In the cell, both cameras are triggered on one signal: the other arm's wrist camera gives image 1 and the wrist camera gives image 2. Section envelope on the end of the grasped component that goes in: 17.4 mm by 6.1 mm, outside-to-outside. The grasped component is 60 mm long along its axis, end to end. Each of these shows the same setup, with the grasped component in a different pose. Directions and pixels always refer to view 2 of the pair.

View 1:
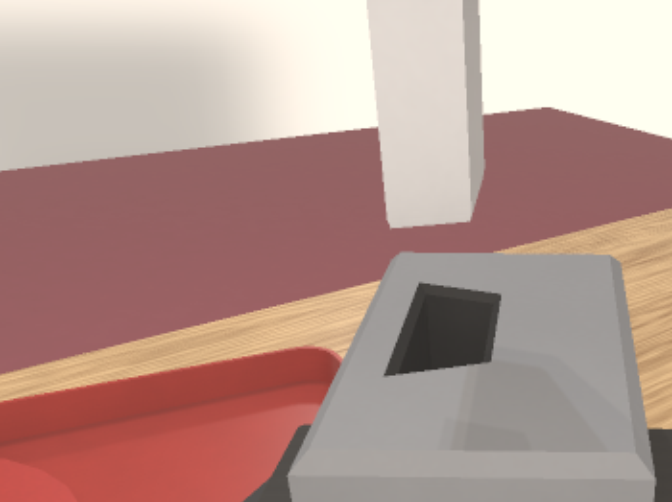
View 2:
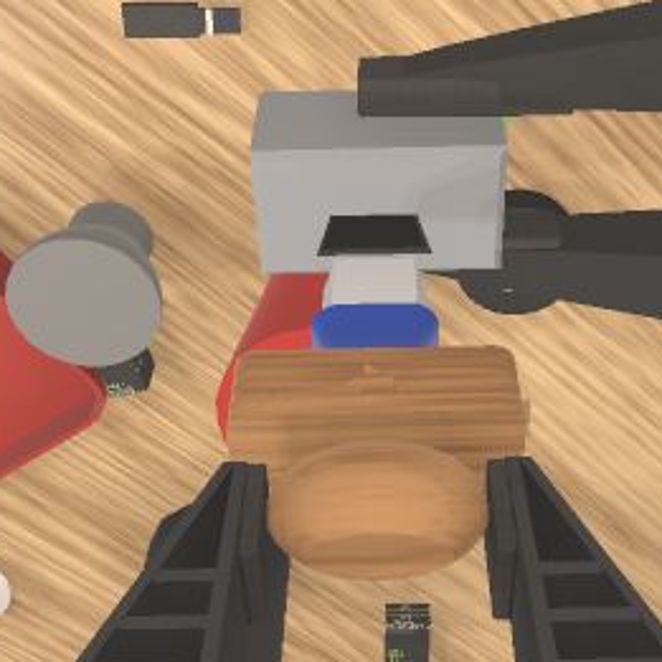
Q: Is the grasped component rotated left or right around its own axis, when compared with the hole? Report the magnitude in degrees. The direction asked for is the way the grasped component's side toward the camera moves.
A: 0 deg

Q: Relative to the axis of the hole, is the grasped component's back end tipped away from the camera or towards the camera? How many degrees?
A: 0 deg

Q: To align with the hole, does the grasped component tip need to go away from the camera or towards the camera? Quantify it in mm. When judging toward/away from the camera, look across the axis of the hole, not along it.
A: 0 mm
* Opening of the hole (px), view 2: (374, 235)

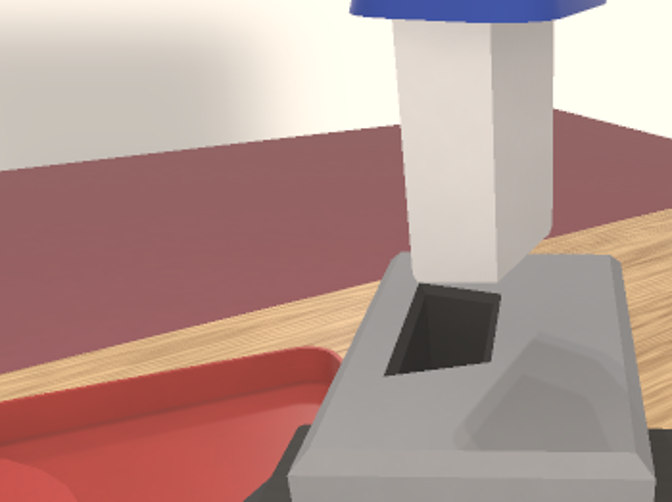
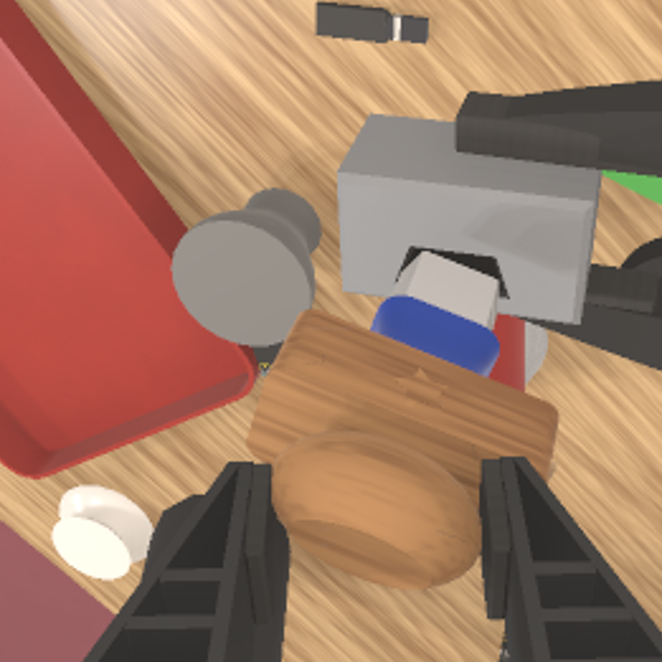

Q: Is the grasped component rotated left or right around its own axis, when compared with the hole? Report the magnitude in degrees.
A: Right, 18 deg

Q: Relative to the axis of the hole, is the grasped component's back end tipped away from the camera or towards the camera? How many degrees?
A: 0 deg

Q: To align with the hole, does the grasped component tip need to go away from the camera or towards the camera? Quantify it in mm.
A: Away, 5 mm
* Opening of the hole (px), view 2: (451, 271)

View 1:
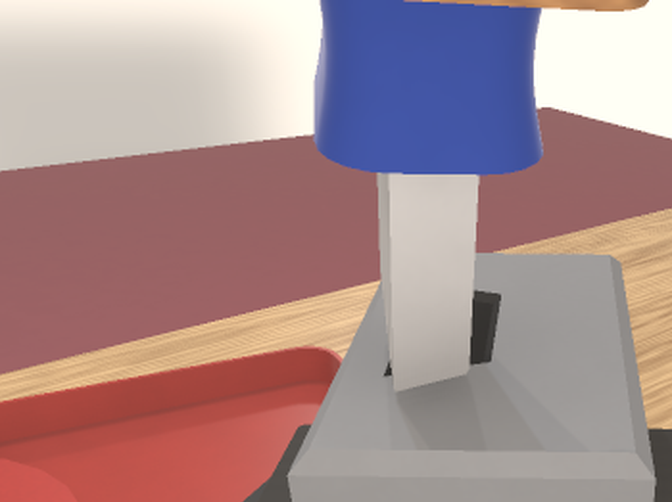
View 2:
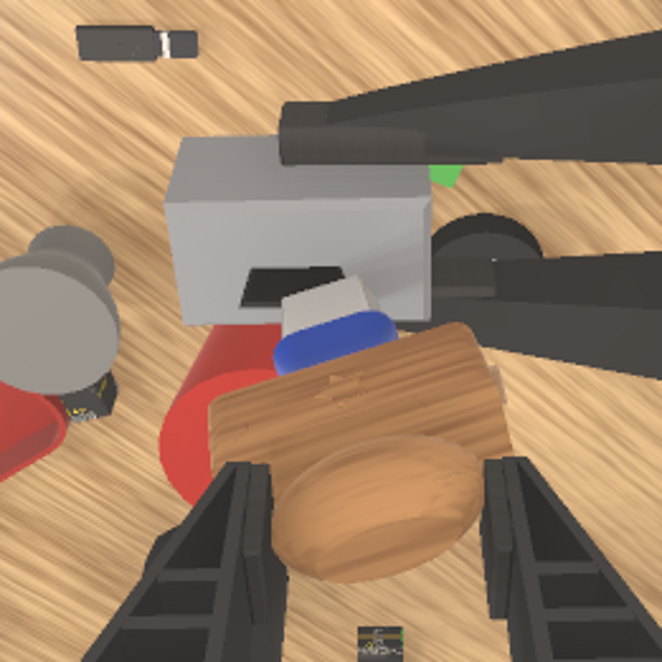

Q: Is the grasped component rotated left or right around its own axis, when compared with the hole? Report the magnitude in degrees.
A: Left, 13 deg

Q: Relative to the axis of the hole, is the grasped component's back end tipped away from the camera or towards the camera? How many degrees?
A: Towards, 7 deg

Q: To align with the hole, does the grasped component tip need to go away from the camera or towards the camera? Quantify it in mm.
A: Towards, 1 mm
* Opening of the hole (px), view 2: (297, 287)

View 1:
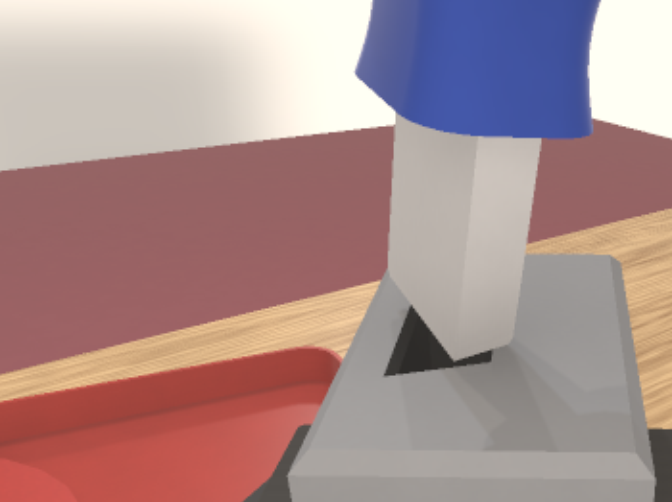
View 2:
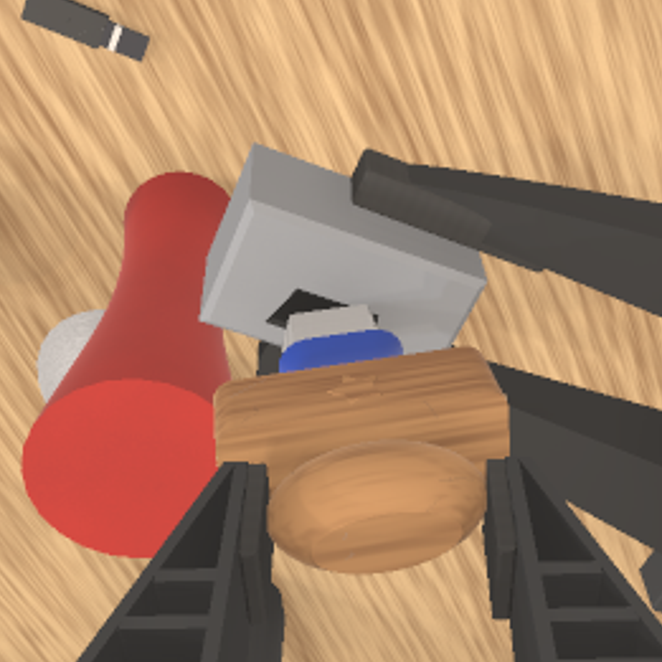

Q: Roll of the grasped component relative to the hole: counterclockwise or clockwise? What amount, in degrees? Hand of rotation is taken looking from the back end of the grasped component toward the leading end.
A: Counterclockwise, 27 deg

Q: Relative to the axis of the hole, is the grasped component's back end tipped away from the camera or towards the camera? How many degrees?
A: Towards, 7 deg

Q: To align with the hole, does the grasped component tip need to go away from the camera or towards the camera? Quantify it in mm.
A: 0 mm
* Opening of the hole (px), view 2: (329, 321)
